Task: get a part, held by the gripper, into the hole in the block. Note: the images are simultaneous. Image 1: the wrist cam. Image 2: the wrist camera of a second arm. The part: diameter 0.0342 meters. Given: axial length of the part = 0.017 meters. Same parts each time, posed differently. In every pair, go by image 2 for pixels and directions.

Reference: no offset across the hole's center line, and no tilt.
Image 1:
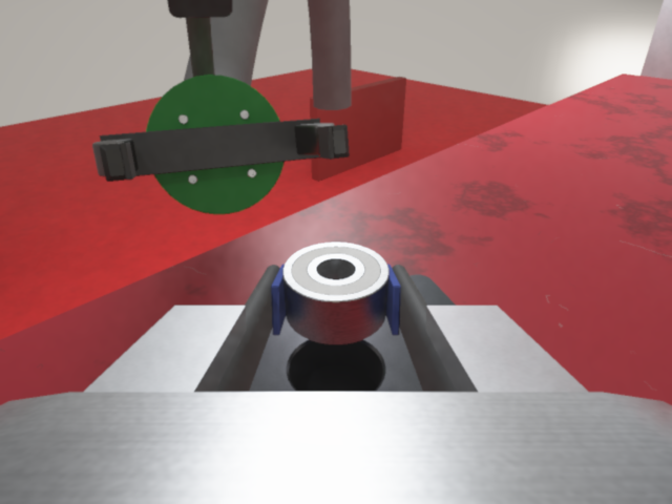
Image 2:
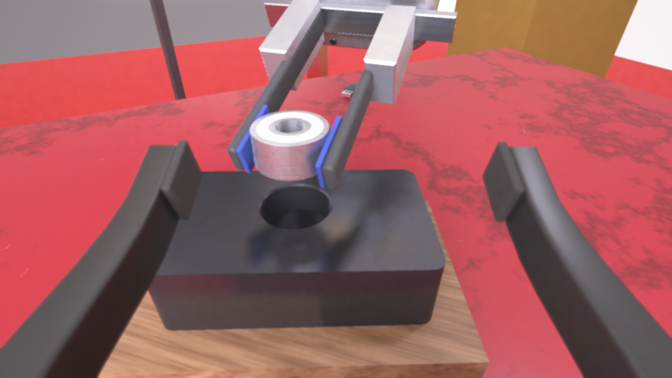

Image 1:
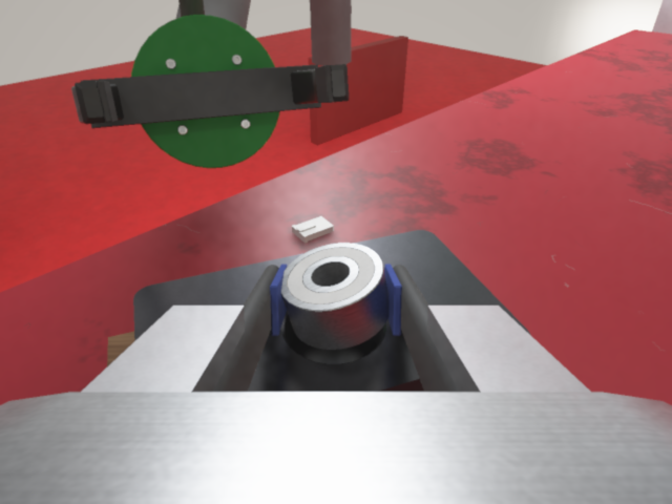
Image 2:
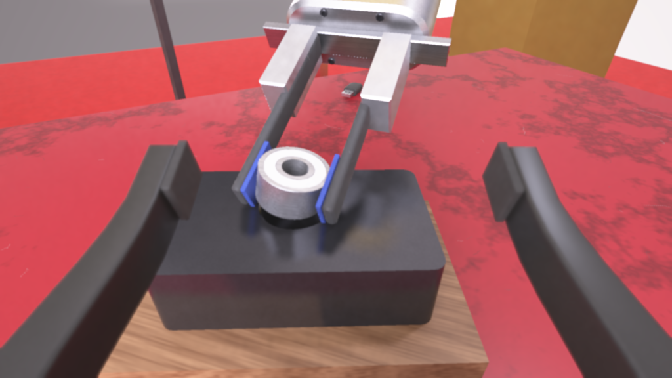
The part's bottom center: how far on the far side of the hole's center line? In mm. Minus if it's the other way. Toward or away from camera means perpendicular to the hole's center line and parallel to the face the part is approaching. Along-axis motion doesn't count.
1

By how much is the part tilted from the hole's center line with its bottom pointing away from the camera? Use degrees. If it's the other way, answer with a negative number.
5.4

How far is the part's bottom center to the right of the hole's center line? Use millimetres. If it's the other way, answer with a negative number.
-2
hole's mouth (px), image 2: (295, 204)
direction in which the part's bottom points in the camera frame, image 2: [-0.20, 0.76, 0.62]
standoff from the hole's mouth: 6 mm
